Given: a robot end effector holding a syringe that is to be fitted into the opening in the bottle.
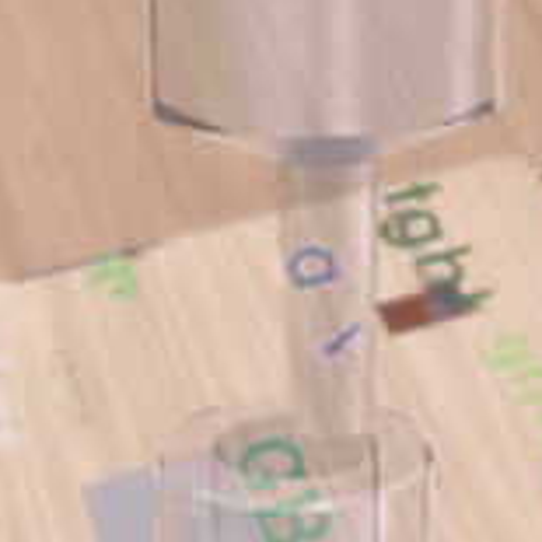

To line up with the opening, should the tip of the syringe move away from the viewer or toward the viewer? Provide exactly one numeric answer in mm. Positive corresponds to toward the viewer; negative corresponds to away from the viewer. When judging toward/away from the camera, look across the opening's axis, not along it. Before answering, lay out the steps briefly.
Tip at (332, 422), opening at (295, 445)
Gap along the axis ≈ 1.7 mm
Pushed straight in, it lands at (332, 451)
Its miss has a component of 7.2 px toward the viewer
Scale that way ≈ 7.23 px/mm
Offset = 7.2 / 7.23 = 1.0 mm
=> -1.0
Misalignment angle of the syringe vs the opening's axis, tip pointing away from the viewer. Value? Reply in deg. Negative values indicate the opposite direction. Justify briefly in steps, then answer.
Tip at (332, 422)
20 mm back along its center line: (325, 71)
If it were straight, that would be at (332, 75)
The difference has a component of 4.7 px away from the viewer
At about 3.91 px/mm, that's 4.7 / 3.91 = 1.2 mm
Its tail end leans asin(1.2 / 20) = 3° that way, so its tip points toward the viewer
=> -3
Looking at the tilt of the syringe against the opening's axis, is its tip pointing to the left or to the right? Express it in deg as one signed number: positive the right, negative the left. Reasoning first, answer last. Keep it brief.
Tip at (332, 422)
20 mm back along its center line: (325, 71)
If it were straight, that would be at (332, 75)
The difference has a component of 6.1 px to the left
At about 17.86 px/mm, that's 6.1 / 17.86 = 0.3 mm
Its tail end leans asin(0.3 / 20) = 1° that way, so its tip points to the right
=> +1
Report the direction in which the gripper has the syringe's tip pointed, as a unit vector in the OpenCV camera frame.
[0.02, 1.00, 0.03]
